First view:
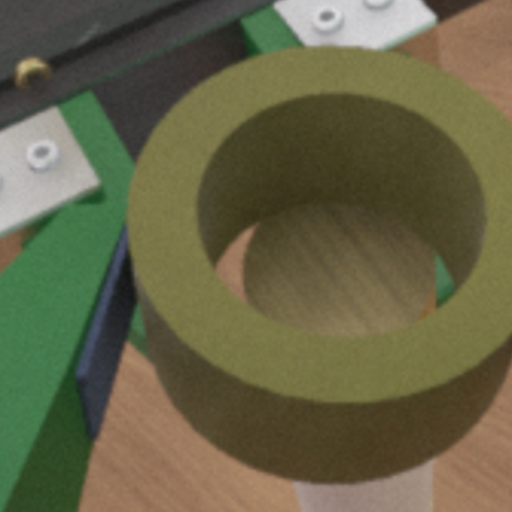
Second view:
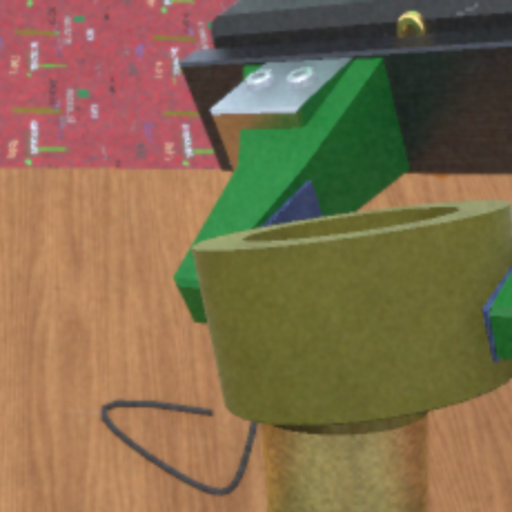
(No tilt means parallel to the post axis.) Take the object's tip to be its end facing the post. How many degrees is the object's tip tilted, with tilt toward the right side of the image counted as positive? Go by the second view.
7°
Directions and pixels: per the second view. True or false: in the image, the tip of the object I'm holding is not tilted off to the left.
True
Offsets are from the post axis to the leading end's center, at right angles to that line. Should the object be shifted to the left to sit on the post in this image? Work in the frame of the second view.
Yes
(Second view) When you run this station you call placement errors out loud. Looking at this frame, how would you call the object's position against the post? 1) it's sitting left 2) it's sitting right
2
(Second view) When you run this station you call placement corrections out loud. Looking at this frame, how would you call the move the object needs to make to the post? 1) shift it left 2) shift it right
1
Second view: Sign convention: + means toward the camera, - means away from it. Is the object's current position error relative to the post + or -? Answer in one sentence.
The error is -.
